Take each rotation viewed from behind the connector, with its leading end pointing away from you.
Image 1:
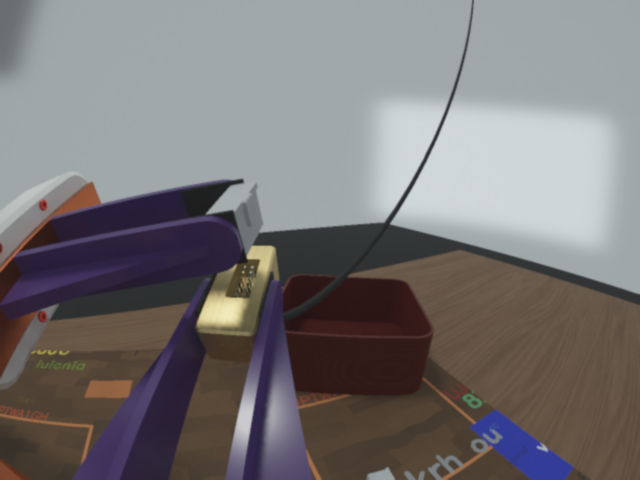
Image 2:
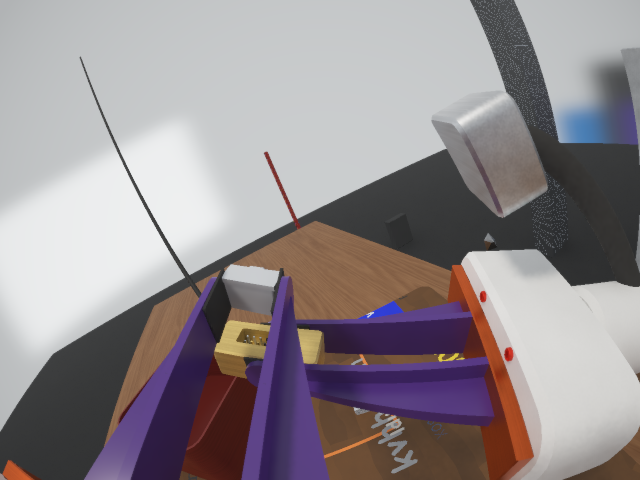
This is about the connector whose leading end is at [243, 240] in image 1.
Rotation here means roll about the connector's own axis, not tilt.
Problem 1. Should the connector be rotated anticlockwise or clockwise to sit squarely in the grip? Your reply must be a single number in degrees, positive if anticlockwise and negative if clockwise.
13.7

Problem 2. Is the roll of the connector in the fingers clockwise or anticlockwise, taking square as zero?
clockwise
